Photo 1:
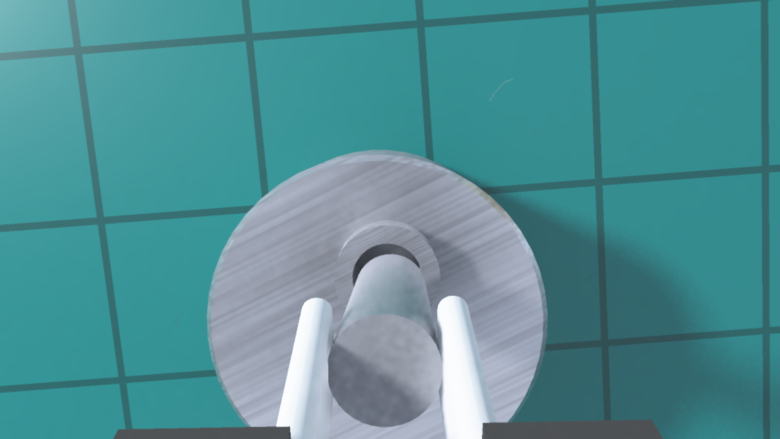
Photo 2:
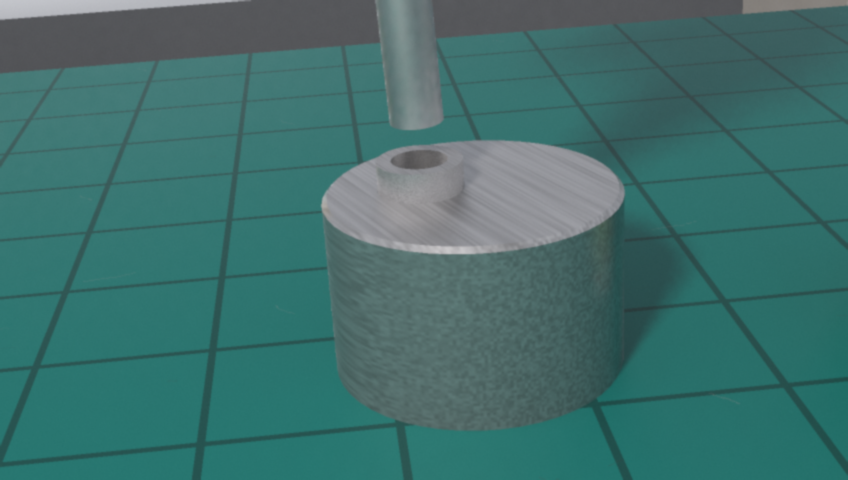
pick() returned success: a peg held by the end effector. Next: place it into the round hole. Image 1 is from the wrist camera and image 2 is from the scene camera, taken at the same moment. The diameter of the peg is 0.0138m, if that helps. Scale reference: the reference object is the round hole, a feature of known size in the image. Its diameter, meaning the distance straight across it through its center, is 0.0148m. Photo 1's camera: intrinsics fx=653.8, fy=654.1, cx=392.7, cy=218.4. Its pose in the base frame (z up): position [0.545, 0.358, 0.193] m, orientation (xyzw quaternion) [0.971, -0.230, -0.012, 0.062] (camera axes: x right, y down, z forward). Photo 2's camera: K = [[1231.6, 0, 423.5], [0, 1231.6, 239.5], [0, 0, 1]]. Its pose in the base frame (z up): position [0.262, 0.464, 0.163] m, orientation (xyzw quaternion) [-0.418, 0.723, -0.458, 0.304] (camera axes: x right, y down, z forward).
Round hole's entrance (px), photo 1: [387, 277]
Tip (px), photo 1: [390, 288]
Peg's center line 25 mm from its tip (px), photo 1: [388, 318]
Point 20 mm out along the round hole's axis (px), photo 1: [386, 301]
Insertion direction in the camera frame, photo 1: [-0.01, -0.13, 0.99]
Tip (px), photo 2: [416, 120]
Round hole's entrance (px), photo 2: [419, 159]
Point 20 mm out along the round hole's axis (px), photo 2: [414, 84]
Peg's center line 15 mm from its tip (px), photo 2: [410, 64]
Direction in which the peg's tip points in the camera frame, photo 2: [0.10, 0.91, 0.41]
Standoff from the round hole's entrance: 10.2 mm
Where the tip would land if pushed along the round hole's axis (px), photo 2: [419, 158]
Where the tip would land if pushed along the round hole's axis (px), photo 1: [390, 277]
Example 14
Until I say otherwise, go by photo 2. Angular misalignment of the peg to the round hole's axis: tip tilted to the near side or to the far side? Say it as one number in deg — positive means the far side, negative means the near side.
1
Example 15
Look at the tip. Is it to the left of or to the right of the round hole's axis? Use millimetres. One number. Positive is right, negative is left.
0.0
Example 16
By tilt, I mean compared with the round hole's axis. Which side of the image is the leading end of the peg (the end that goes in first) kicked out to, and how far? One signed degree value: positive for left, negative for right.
-2°
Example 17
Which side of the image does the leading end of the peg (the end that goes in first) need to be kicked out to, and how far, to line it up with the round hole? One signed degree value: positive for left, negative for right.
2°
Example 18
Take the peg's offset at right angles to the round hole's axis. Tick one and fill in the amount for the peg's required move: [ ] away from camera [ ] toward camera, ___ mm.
Toward camera, 0.7 mm
